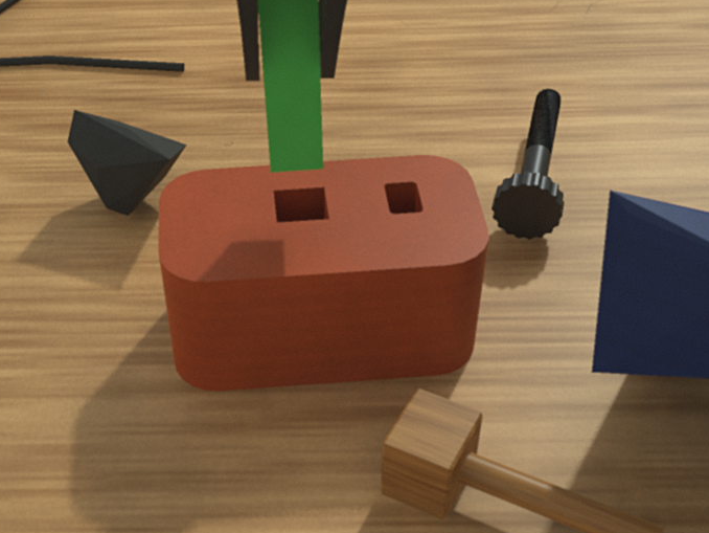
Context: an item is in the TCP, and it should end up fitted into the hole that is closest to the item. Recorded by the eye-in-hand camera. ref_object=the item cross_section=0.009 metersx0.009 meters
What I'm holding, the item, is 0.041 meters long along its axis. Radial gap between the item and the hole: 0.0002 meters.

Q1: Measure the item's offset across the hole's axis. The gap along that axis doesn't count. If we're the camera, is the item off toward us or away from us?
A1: toward us
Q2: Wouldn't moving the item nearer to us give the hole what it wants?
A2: No
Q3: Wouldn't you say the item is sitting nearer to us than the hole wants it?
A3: Yes
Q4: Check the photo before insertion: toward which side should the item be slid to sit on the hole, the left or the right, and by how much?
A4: The right, 0.7 mm
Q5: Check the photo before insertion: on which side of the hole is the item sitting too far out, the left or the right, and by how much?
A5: The left, 0.7 mm
